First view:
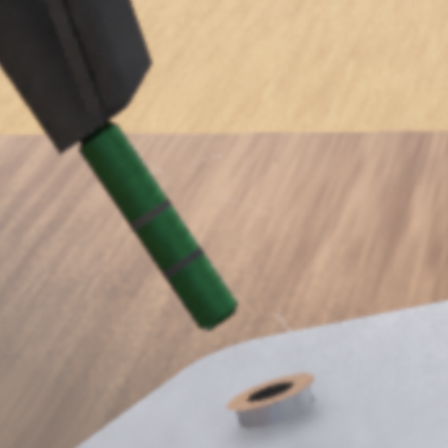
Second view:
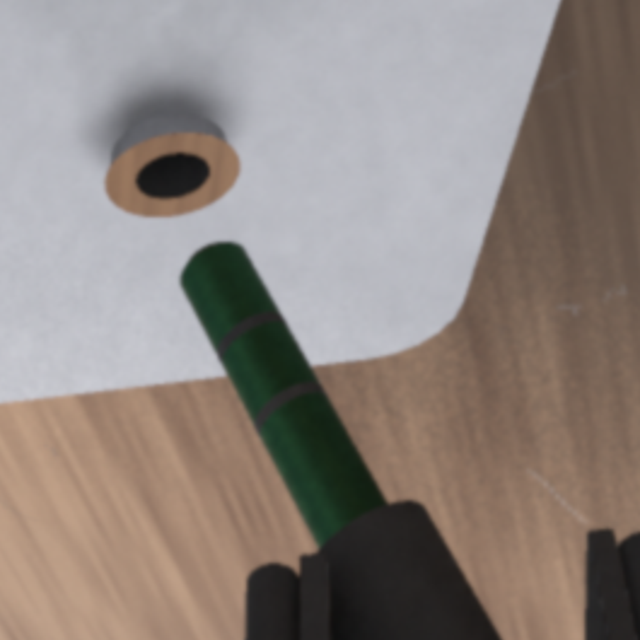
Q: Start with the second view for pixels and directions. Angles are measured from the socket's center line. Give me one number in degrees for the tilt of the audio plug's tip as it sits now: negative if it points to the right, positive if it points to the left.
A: +16°

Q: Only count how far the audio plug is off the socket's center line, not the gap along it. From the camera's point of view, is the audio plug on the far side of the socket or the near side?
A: The near side

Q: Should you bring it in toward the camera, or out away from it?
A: Out away from it

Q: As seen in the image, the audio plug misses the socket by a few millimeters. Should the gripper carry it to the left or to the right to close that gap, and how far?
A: To the left, 2.0 mm

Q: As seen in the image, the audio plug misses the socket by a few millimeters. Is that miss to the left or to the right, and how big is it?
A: To the right, 2.0 mm
